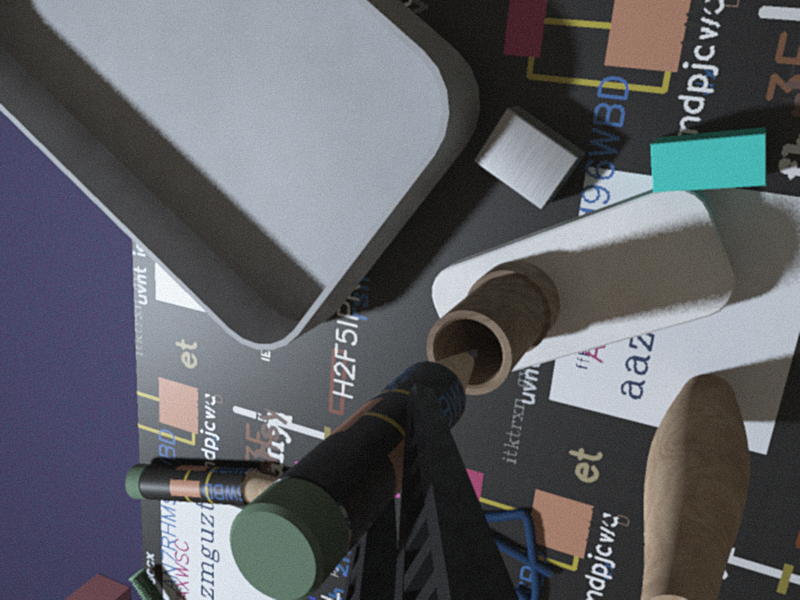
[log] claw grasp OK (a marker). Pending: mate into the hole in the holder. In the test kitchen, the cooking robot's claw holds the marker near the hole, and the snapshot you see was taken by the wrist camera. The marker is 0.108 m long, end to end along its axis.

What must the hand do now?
Move the marker 6.6 mm left and 6.5 mm down in the image. Then guide it straight in.

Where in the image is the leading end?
x=474, y=352

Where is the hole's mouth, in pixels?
x=468, y=353

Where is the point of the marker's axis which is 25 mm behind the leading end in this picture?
x=445, y=381

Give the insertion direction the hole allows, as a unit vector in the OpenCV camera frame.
[0.40, -0.27, 0.87]

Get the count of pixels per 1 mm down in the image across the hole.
3.0

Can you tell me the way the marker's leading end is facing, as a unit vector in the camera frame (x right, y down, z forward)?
[0.39, -0.25, 0.89]

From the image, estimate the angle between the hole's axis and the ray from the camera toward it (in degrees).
28

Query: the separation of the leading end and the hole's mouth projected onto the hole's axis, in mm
14.3

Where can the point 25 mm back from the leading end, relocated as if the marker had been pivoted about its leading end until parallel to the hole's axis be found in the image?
x=443, y=384

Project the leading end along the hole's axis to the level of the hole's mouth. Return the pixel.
x=489, y=336
